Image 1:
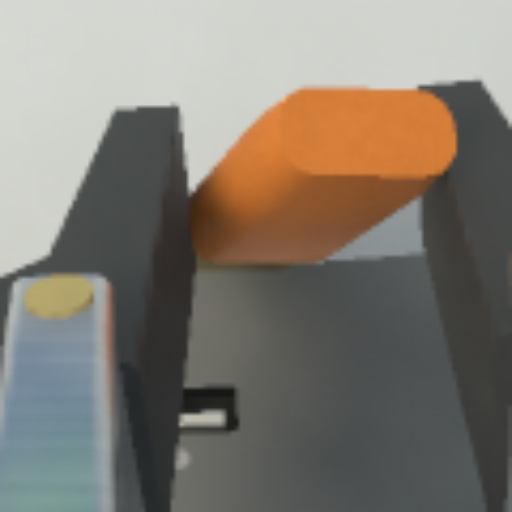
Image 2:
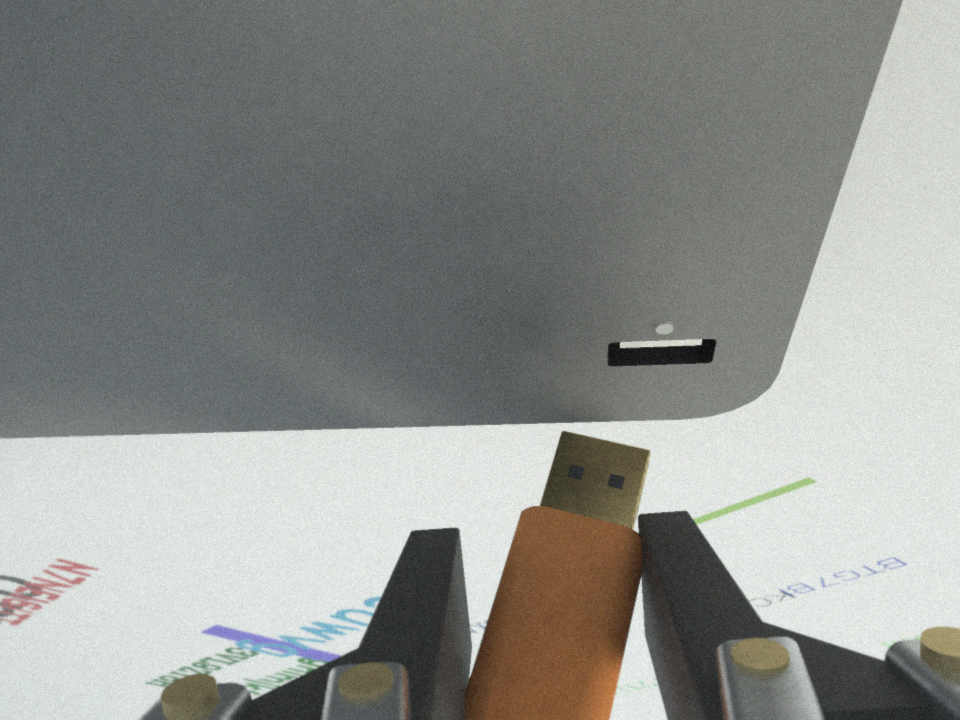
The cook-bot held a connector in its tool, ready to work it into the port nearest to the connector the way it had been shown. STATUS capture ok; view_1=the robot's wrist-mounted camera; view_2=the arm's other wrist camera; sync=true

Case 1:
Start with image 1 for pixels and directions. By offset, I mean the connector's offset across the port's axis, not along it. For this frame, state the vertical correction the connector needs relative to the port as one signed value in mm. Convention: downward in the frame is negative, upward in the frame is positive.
-17.3 mm
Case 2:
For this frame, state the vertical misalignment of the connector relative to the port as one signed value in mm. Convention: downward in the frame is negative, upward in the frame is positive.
+17.3 mm
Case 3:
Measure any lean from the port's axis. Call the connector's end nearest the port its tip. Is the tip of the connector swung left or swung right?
It's swung left.
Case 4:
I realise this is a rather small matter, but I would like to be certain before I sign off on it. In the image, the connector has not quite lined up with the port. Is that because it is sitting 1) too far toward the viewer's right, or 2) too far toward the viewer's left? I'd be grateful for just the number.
1
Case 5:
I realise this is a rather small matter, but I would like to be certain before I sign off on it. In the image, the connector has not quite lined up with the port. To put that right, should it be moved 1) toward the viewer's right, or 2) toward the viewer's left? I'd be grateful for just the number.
2
